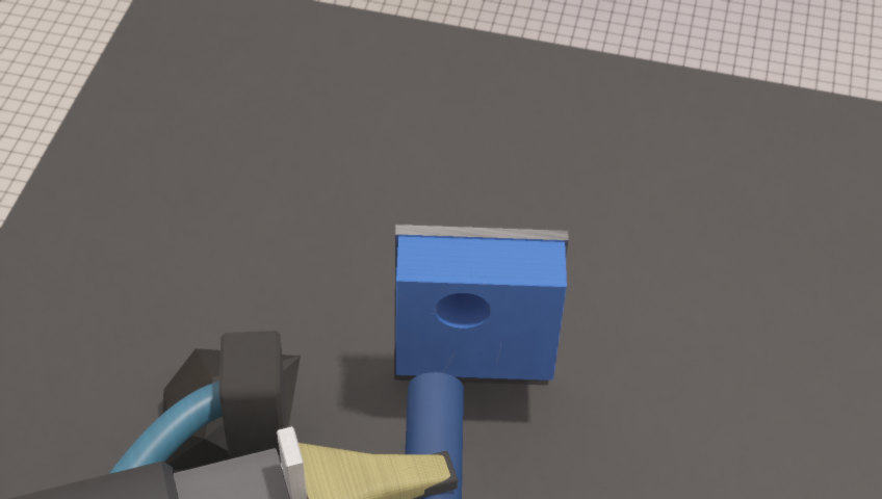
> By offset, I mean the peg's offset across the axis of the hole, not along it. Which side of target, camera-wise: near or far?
Near.
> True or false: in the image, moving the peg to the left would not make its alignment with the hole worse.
False
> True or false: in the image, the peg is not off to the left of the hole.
False
